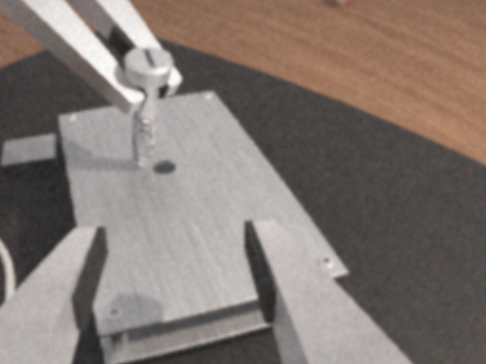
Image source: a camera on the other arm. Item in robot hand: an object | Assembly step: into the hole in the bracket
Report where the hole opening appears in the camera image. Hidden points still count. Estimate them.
[164, 167]

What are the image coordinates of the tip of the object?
[141, 158]

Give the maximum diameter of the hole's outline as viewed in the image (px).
25 px

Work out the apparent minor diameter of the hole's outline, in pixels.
14 px

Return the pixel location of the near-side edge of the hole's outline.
[164, 174]

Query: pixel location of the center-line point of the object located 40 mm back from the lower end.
[147, 75]

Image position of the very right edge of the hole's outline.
[176, 166]

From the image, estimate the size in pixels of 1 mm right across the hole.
2.6

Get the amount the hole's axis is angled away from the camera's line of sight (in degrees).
55 degrees

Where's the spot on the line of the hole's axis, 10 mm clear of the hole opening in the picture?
[163, 145]

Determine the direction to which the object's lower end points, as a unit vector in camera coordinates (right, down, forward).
[-0.10, 0.60, 0.79]

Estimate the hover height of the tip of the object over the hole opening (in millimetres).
4.1 mm

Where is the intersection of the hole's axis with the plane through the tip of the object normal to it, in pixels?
[163, 158]

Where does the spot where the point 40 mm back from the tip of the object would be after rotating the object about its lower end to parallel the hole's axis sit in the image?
[134, 61]

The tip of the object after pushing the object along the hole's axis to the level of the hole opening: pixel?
[141, 167]

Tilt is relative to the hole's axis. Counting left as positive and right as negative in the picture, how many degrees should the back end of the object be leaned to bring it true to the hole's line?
6°

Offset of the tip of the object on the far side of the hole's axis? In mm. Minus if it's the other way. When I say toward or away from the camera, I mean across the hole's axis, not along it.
+0.9

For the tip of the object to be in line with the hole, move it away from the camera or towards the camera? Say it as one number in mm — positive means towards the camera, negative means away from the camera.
+0.9

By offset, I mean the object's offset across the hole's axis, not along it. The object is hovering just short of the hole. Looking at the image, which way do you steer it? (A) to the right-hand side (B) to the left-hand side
A

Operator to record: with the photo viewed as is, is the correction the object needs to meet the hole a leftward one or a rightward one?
Rightward

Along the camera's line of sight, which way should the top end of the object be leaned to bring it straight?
Away from the camera

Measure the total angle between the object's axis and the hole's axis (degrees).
14 degrees
